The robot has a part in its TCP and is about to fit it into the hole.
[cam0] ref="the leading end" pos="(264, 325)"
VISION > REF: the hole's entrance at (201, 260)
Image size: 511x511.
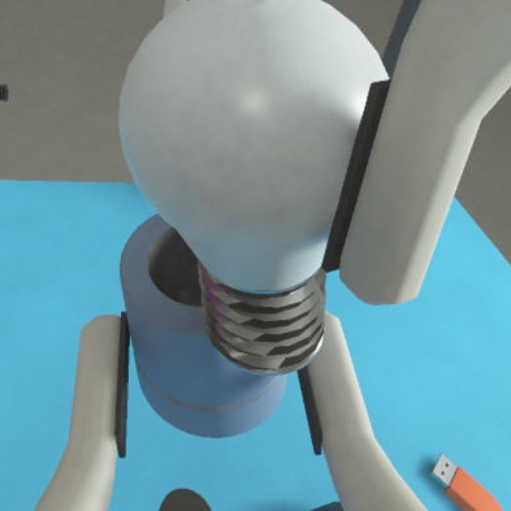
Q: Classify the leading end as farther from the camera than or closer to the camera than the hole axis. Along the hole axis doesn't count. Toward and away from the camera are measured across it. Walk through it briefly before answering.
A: Leading end at (264, 325), hole at (201, 260)
Gap along the axis ≈ 2.0 mm
Pushed straight in, it lands at (264, 336)
Its miss has a component of 75.3 px closer to the camera
Scale that way ≈ 6.57 px/mm
Offset = 75.3 / 6.57 = 11.5 mm
Answer: closer
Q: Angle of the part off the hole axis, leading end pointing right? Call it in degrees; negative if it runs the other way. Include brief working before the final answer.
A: Leading end at (264, 325)
30 mm back along its center line: (251, 117)
If it were straight, that would be at (260, 122)
The difference has a component of 7.5 px left
At about 10.64 px/mm, that's 7.5 / 10.64 = 0.7 mm
Its rear end leans asin(0.7 / 30) = 1° that way, so its leading end points right
Answer: 1
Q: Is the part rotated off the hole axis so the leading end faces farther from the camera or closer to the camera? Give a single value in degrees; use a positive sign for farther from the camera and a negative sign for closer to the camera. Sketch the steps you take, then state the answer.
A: If it were straight, the part would be seen about 36° from end-on
It's seen about 38° from end-on
Its rear end leans 38 - 36 = 2° farther from the camera, so its leading end points closer to the camera
Answer: -2
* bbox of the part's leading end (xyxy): [206, 280, 323, 377]
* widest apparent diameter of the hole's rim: 110 px
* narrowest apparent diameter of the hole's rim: 87 px
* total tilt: 2°
